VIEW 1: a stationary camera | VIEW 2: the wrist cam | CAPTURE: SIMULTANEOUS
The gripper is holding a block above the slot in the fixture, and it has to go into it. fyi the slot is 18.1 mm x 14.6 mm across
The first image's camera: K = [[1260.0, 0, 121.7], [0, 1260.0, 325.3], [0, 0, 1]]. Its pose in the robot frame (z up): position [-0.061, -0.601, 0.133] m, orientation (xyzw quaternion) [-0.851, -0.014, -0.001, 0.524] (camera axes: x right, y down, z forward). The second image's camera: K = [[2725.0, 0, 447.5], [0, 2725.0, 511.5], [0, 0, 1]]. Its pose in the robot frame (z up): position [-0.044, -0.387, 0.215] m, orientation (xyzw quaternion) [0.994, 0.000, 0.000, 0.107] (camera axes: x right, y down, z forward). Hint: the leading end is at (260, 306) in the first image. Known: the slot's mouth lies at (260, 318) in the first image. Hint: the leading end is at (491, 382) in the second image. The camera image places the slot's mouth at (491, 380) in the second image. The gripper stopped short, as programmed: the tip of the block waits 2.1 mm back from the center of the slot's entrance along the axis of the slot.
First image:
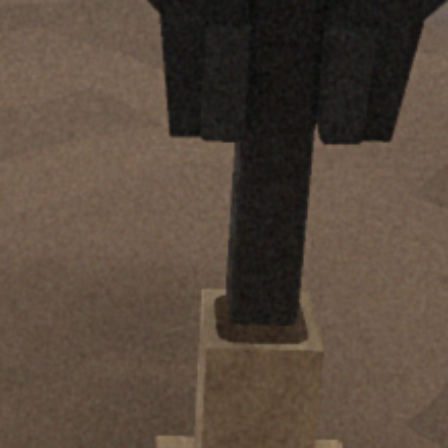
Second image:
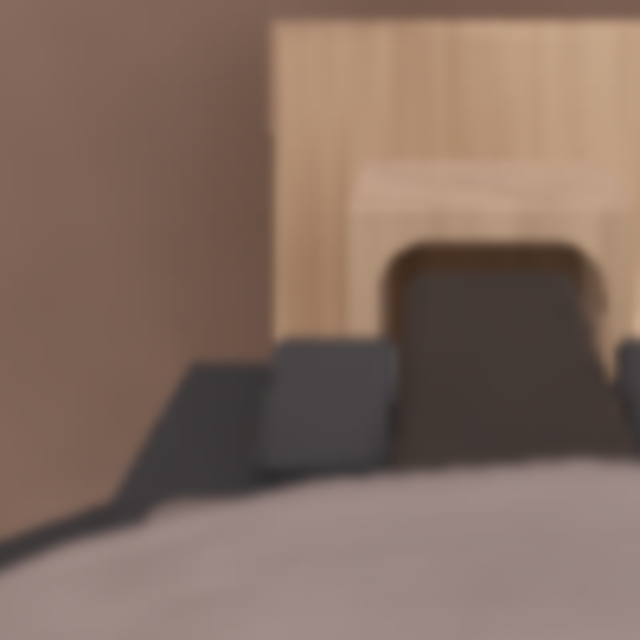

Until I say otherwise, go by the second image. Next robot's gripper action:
It's lined up and straight, so guide it straight in.
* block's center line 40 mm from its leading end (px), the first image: (278, 63)
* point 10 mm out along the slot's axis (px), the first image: (264, 262)
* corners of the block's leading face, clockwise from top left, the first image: (227, 288), (287, 289), (295, 325), (232, 324)
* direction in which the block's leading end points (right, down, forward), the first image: [-0.02, 0.89, 0.45]
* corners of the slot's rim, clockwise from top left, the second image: (376, 239), (607, 239), (603, 518), (378, 518)
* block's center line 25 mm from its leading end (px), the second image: (500, 459)
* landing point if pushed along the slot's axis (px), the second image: (491, 377)
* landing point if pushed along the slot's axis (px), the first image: (259, 317)
